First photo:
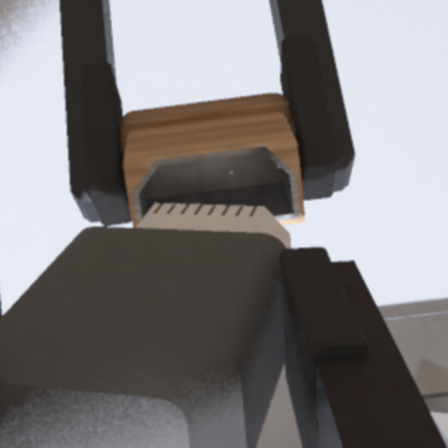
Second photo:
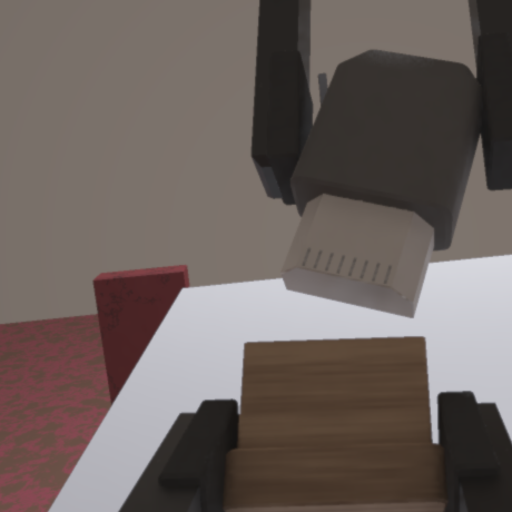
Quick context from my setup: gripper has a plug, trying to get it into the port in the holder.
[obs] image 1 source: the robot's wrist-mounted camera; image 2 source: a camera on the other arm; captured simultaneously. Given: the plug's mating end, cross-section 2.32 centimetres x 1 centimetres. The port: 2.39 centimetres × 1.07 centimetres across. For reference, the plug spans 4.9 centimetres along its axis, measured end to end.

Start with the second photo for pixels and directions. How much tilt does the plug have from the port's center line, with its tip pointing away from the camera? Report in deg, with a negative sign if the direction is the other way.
+1
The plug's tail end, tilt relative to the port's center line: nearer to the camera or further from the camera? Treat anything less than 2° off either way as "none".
none
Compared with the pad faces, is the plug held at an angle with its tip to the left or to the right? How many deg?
17° left
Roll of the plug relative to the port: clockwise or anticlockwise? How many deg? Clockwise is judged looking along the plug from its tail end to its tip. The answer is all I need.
3° clockwise
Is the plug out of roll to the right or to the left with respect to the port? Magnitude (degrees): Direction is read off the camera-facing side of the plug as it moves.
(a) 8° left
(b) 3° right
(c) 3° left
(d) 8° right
c
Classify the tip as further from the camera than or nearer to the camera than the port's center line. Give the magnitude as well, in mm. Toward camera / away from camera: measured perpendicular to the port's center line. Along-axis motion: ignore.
2.2 mm further
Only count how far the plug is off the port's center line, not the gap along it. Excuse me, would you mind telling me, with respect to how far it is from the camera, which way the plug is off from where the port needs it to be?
Too far from the camera
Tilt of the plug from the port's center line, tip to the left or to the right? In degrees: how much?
17° left
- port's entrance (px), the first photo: [214, 191]
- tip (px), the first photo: [211, 236]
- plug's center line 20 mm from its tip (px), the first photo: [171, 302]
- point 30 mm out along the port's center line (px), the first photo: [226, 272]
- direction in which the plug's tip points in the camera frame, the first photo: [0.30, -0.22, 0.93]
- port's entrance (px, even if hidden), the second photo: [337, 356]
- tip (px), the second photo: [345, 291]
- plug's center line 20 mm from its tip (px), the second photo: [377, 195]
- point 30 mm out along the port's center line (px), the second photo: [336, 196]
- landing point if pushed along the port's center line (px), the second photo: [346, 361]
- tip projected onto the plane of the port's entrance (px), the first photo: [208, 206]
